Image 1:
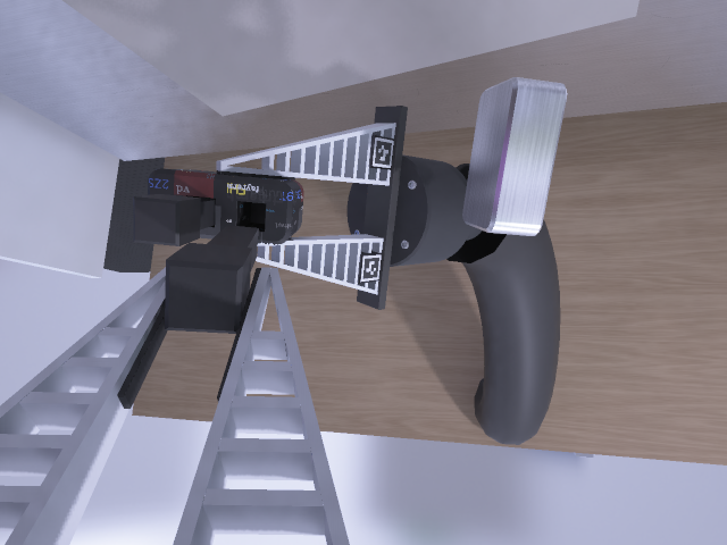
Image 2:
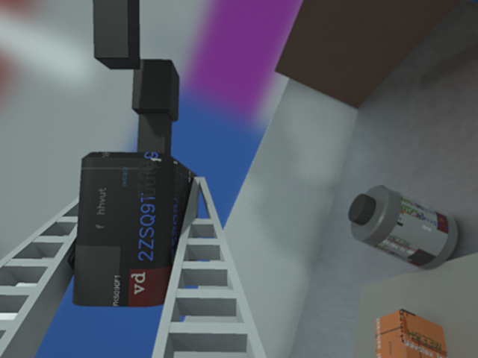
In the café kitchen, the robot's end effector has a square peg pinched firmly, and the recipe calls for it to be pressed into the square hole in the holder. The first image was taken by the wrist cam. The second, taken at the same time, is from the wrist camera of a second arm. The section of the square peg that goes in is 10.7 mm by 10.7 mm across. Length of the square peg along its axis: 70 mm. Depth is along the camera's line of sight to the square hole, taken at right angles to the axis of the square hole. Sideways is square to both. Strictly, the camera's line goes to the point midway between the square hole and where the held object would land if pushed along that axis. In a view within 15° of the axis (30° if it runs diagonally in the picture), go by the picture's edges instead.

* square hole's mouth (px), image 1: [250, 216]
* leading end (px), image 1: [242, 241]
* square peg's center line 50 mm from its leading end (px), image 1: [219, 275]
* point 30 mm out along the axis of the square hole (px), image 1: [231, 224]
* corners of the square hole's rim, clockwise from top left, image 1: [237, 200], [265, 203], [264, 231], [236, 229]
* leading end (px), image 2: [118, 64]
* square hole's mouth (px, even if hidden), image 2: [135, 160]
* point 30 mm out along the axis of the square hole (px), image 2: [139, 73]
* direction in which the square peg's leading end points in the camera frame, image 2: [0.00, 1.00, 0.04]
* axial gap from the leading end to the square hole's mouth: 30.9 mm
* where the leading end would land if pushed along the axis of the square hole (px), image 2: [113, 157]
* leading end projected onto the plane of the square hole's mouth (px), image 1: [260, 230]

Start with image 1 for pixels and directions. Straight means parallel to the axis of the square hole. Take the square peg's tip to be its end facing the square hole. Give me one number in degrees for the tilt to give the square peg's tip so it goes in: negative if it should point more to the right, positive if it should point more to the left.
-7°

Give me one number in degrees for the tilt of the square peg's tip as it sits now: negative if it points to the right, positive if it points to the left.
+7°

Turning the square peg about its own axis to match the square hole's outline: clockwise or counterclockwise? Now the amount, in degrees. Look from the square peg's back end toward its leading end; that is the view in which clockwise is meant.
counterclockwise, 1 degree

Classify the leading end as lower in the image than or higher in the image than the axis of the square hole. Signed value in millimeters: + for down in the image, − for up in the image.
+6.1

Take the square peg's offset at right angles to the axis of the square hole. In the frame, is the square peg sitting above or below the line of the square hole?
Below

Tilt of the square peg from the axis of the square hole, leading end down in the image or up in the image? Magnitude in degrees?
up, 2 degrees

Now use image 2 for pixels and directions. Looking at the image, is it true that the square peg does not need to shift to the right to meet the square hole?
No

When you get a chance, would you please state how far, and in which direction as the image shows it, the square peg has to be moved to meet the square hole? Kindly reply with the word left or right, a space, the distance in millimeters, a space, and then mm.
right 6.9 mm
